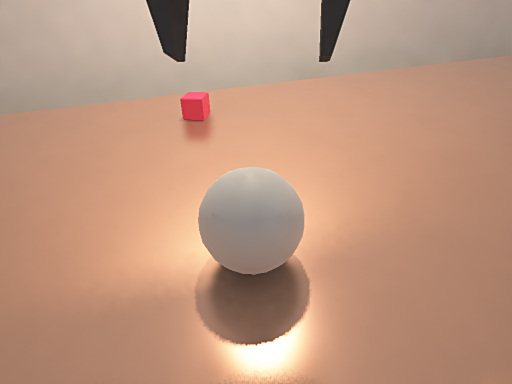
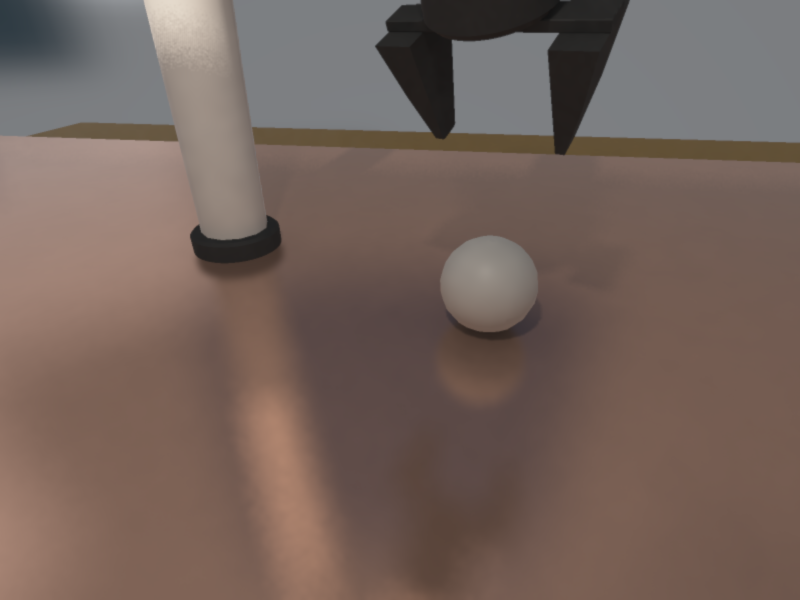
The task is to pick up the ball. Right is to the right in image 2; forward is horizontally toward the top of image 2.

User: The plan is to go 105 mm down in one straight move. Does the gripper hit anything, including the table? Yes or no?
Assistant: Yes
